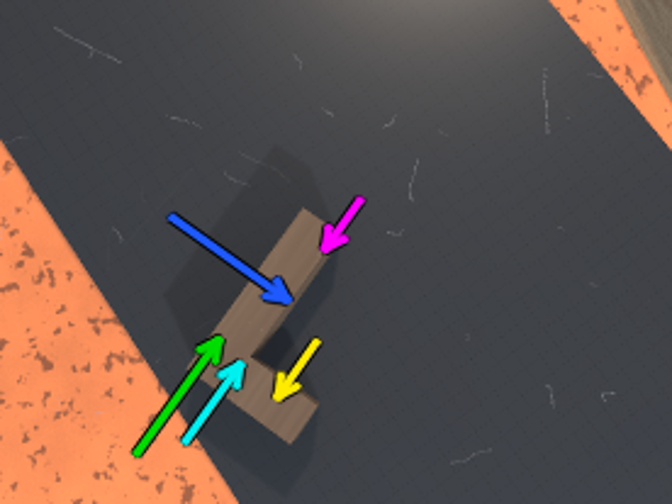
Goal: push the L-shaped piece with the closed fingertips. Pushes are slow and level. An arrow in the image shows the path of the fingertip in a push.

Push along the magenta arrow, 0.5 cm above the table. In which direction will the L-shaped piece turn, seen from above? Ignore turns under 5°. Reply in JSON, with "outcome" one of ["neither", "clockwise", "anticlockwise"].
{"outcome": "neither"}
